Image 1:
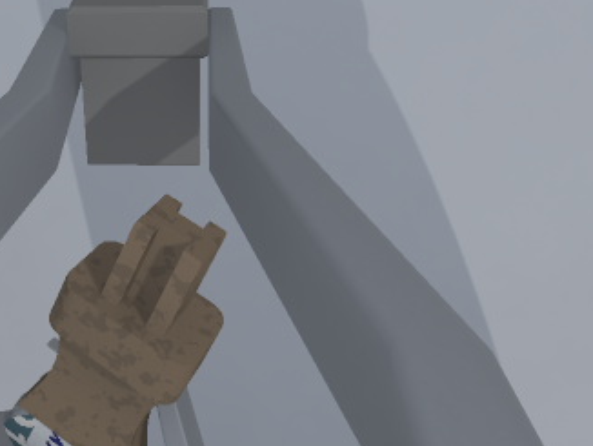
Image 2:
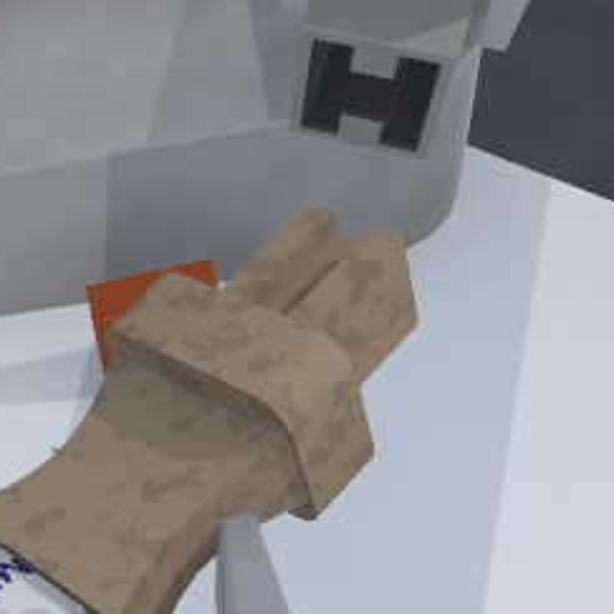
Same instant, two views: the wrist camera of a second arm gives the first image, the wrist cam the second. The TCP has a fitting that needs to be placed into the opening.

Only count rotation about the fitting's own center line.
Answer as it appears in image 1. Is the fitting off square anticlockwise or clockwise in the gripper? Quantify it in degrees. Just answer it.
clockwise, 24.0°
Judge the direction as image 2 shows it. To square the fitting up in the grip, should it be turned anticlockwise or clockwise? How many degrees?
clockwise, 24.0°
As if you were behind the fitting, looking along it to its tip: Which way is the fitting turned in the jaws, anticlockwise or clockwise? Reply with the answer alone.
anticlockwise
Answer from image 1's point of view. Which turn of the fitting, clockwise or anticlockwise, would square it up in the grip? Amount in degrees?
anticlockwise, 24.0°
